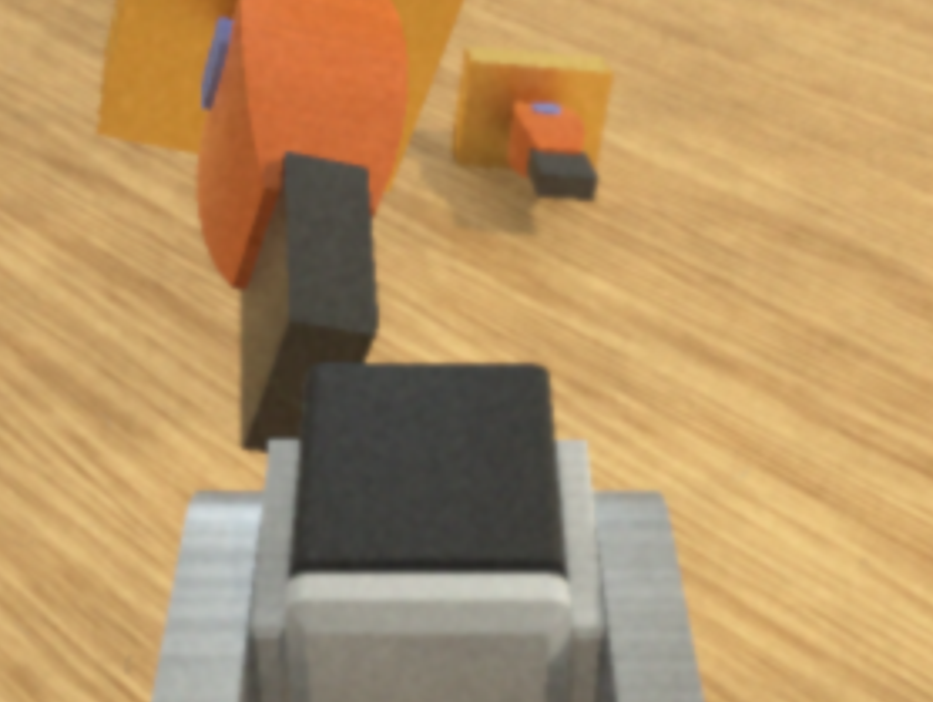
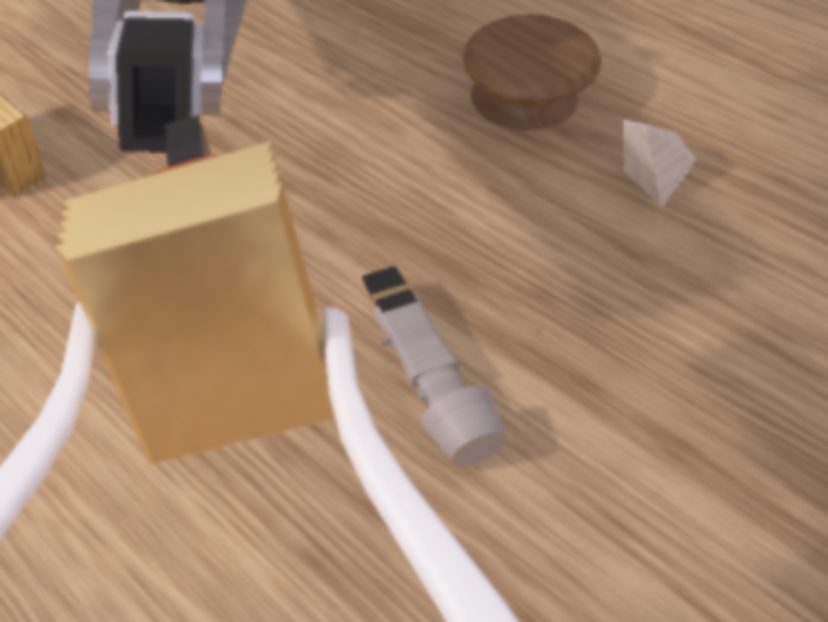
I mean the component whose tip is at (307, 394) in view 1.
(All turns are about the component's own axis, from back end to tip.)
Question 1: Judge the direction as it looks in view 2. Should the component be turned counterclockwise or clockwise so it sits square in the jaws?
clockwise
